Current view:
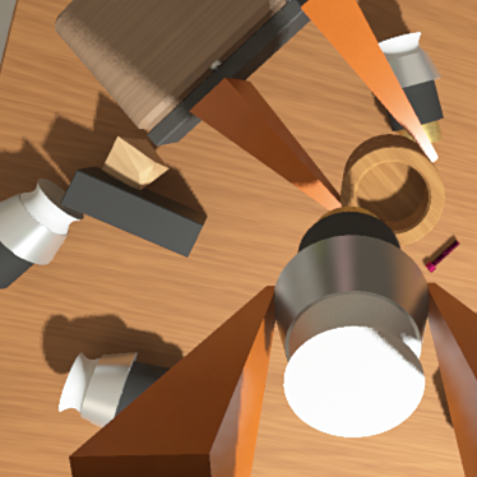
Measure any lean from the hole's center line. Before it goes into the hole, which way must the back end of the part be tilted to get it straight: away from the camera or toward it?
The back end must be tilted 9° toward the camera.
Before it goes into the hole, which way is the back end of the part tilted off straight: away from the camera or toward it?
The back end is tilted 9° away from the camera.
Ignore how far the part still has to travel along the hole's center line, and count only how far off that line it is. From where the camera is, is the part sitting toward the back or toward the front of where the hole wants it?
back
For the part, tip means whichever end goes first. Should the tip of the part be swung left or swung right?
It should be swung right.
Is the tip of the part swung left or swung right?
It's swung left.
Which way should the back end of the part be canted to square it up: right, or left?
It should be canted left.
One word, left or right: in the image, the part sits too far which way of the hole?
left
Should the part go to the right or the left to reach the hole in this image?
The right
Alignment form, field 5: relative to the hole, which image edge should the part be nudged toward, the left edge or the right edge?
Right edge
